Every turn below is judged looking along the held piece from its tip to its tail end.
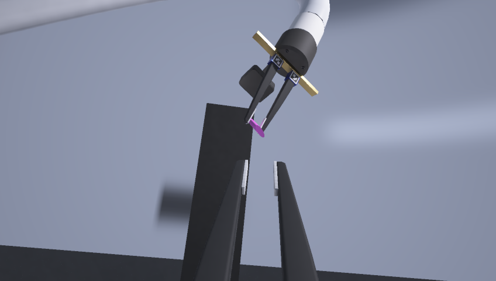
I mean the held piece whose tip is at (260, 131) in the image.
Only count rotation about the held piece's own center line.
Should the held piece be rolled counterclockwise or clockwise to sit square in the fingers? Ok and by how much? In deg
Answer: Counterclockwise, 16 degrees
